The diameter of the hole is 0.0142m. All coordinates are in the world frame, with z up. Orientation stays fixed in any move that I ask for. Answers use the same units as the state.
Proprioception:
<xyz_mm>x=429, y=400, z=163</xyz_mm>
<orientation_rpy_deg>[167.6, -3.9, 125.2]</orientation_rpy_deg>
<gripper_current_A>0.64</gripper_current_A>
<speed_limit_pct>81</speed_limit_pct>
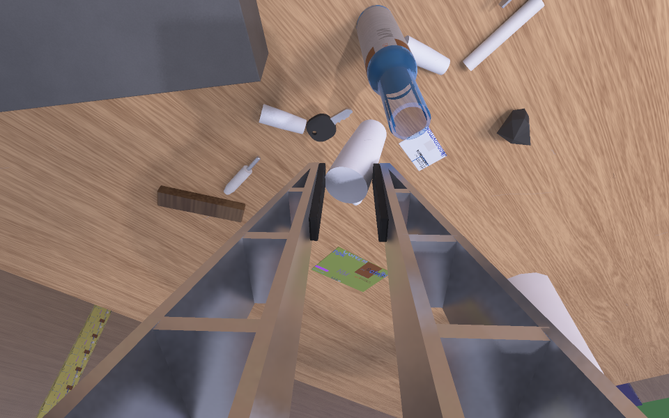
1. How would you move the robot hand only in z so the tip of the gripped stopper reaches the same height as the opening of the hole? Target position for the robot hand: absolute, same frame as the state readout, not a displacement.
x=429, y=400, z=154
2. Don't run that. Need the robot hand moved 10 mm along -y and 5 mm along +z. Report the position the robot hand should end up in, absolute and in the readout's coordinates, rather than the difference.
x=429, y=390, z=168
